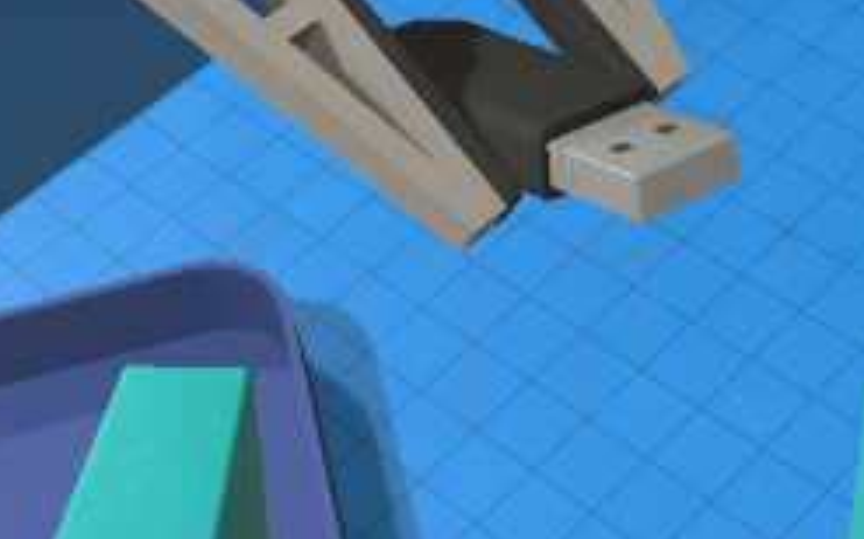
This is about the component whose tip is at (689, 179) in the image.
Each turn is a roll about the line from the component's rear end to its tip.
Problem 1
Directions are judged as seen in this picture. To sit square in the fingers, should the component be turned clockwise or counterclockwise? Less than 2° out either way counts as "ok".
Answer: counterclockwise
